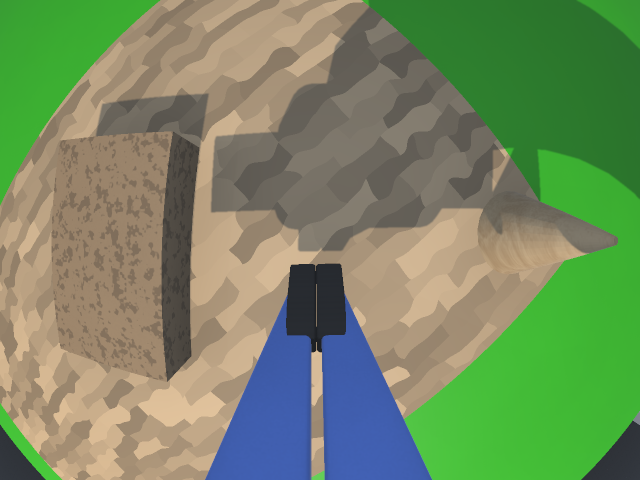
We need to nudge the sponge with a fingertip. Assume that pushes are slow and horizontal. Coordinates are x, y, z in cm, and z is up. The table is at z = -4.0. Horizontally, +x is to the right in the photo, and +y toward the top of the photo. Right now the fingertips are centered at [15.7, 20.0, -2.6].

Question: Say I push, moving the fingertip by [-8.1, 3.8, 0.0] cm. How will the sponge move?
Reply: It slides, and turns counterclockwise by about 30° (seen from above).
